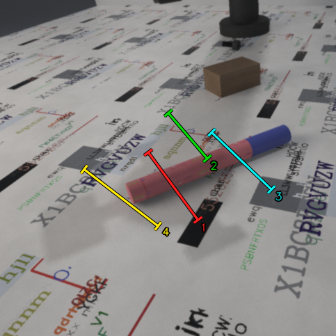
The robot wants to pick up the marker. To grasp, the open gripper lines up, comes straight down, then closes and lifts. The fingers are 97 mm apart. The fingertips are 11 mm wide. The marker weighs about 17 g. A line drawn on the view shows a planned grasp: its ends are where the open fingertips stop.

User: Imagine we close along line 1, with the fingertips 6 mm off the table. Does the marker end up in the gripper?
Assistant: Yes
